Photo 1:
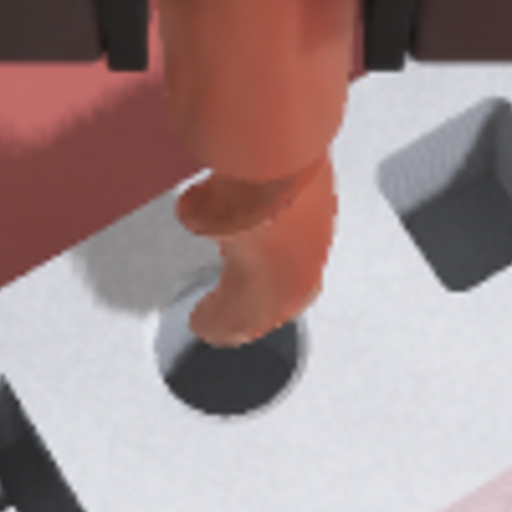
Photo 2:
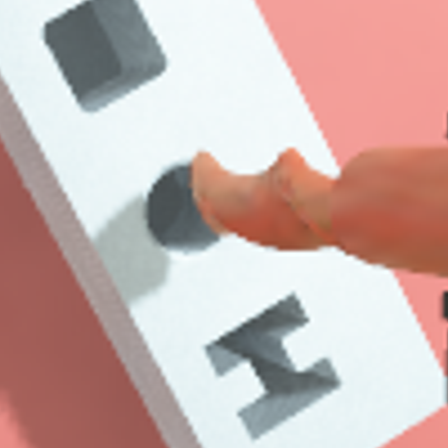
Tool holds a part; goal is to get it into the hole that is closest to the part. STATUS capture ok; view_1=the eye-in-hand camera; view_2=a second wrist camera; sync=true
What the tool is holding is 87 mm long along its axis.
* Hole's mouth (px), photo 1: (226,342)
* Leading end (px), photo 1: (256,302)
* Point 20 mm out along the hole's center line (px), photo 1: (214,275)
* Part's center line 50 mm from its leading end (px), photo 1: (256,88)
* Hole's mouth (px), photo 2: (190,210)
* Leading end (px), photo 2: (213,193)
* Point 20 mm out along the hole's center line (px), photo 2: (244,222)
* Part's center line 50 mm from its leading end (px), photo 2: (391,207)
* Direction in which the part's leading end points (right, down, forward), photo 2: [-0.22, 0.00, 0.98]
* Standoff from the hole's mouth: 10.2 mm
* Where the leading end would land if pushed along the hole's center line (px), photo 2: (187,188)
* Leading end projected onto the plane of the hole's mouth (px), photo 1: (260,335)
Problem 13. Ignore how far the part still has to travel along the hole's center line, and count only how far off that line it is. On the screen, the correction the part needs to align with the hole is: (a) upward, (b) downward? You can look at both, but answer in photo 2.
(b) downward
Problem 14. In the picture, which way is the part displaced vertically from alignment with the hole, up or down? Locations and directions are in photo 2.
Up
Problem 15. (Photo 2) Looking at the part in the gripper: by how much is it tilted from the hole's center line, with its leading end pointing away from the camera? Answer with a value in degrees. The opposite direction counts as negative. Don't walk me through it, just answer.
+0.4
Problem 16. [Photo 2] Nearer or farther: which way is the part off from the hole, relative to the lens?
Nearer
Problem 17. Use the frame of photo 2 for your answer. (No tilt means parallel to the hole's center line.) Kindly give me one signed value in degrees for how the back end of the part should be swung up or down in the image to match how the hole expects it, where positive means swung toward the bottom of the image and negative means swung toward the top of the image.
+2.0°
